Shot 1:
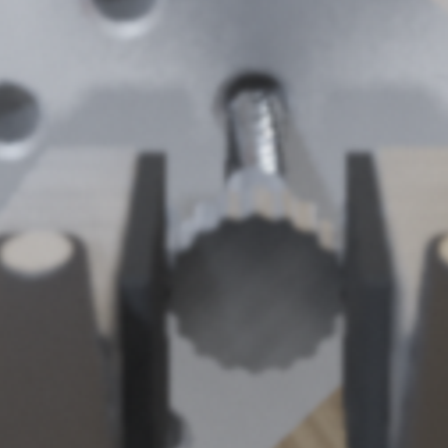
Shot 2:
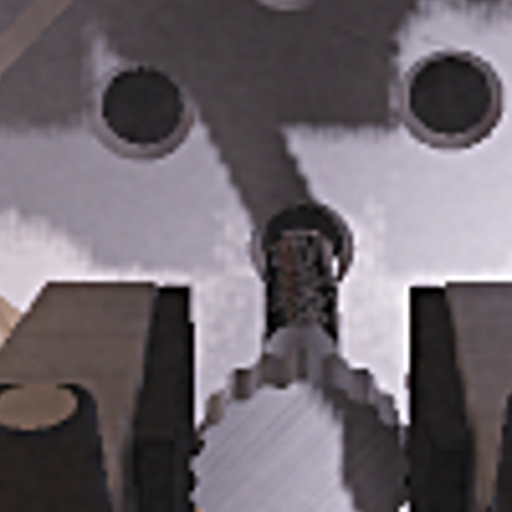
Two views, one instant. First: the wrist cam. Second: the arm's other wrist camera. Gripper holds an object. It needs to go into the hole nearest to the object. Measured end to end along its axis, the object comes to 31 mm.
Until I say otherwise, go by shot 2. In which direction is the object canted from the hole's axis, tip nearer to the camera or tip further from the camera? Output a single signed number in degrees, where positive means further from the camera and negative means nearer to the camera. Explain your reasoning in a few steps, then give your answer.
Tip at (301, 260)
30 mm back along its center line: (301, 472)
If it were straight, that would be at (293, 472)
The difference has a component of 0.0 px further from the camera
At about 13.65 px/mm, that's 0.0 / 13.65 = 0.0 mm
Its back end leans asin(0.0 / 30) = 0° that way
So: 0

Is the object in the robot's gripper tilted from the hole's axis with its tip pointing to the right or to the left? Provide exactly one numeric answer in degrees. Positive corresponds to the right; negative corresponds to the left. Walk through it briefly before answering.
Tip at (301, 260)
30 mm back along its center line: (301, 472)
If it were straight, that would be at (293, 472)
The difference has a component of 7.6 px to the right
At about 15.3 px/mm, that's 7.6 / 15.3 = 0.5 mm
Its back end leans asin(0.5 / 30) = 1° that way, so its tip points to the left
So: -1
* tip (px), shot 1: (255, 116)
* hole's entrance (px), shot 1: (255, 107)
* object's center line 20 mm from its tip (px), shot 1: (255, 221)
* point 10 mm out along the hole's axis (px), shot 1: (257, 154)
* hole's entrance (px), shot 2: (301, 248)
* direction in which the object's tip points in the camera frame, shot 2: [0.00, -0.22, 0.97]
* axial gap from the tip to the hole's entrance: 2.0 mm
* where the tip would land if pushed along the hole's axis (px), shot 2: (301, 248)
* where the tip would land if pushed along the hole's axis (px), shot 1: (255, 107)
